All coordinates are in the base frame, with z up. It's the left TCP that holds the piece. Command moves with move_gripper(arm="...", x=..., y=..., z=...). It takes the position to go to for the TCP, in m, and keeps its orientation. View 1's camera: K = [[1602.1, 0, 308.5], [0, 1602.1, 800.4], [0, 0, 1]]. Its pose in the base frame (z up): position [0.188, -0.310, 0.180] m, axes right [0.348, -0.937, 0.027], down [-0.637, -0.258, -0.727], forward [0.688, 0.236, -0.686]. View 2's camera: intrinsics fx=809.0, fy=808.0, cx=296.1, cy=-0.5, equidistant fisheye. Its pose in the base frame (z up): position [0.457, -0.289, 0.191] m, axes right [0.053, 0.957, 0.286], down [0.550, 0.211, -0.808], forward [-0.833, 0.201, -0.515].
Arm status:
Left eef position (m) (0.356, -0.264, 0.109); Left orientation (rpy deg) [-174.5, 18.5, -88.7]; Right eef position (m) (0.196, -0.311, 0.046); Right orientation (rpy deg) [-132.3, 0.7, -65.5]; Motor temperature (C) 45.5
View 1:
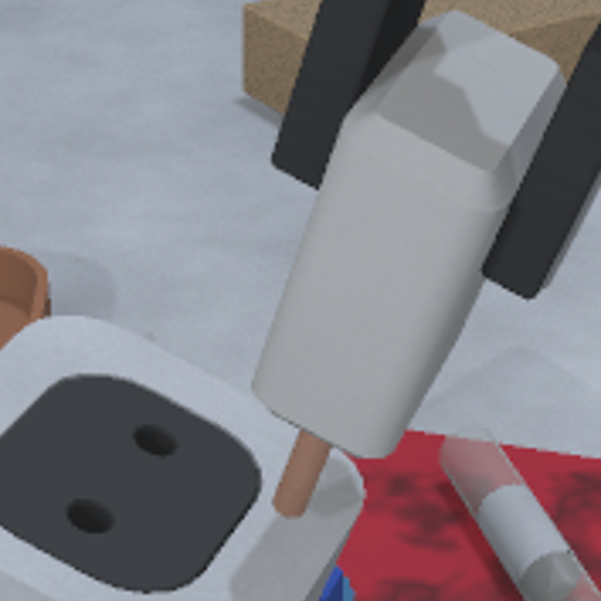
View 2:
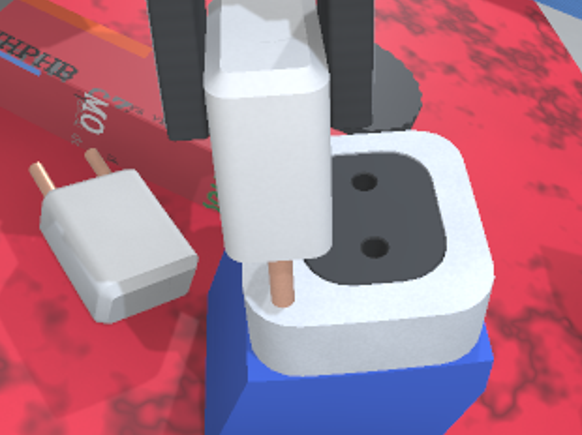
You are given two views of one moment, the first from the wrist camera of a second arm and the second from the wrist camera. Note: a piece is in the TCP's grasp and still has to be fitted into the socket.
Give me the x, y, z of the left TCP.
(0.356, -0.264, 0.109)
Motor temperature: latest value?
45.5 C
